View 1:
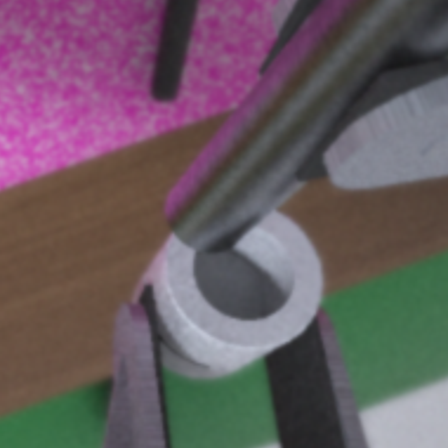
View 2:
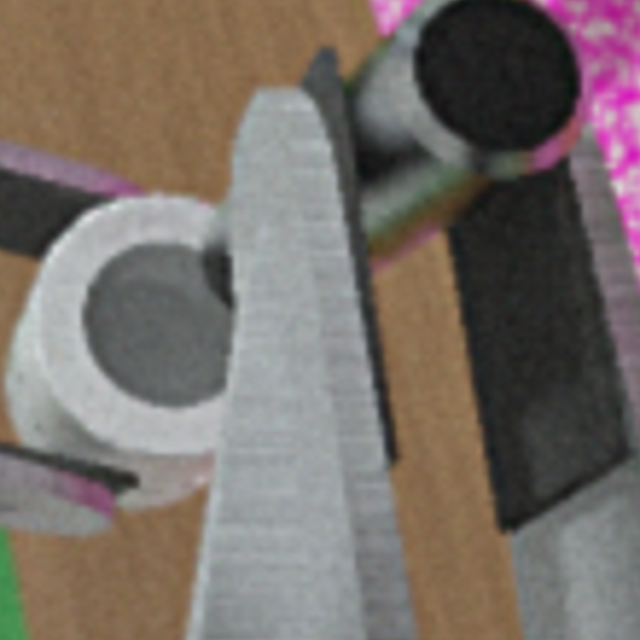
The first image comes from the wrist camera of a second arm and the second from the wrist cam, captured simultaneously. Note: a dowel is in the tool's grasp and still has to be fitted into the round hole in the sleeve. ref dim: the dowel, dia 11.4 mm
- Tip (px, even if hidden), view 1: (202, 217)
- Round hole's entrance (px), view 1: (243, 271)
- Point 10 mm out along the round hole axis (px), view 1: (270, 247)
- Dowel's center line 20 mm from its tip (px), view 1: (270, 146)
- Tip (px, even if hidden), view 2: (266, 257)
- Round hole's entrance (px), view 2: (167, 323)
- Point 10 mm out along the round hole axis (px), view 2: (190, 289)
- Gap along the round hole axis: 3.3 mm
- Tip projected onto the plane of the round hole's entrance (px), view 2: (257, 269)
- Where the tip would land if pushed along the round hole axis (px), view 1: (196, 226)
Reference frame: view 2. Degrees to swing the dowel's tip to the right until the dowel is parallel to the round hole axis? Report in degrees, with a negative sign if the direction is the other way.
0
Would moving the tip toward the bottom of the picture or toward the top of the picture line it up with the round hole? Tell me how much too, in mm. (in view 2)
4.6 mm down
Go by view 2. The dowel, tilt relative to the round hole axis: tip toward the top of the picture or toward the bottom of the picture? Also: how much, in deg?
6° up
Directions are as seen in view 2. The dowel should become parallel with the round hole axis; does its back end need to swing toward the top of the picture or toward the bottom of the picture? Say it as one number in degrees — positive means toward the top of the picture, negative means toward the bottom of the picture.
6
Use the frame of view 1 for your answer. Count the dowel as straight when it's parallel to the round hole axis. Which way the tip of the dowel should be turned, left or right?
It should be turned to the right.
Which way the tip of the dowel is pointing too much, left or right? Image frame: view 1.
It points too much to the left.
